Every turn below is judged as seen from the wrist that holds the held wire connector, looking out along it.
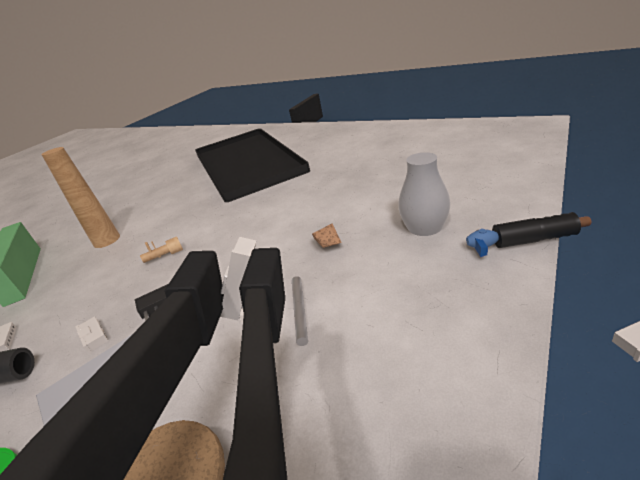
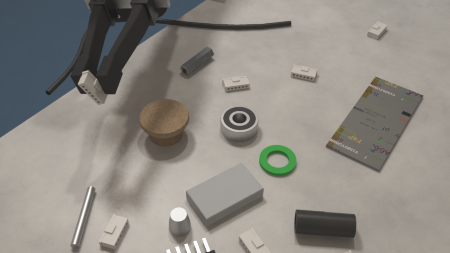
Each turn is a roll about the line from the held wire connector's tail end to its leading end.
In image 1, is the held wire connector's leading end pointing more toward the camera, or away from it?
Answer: away
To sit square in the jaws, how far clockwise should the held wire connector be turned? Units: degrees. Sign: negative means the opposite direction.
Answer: -17.6
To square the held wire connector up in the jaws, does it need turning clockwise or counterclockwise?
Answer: counterclockwise
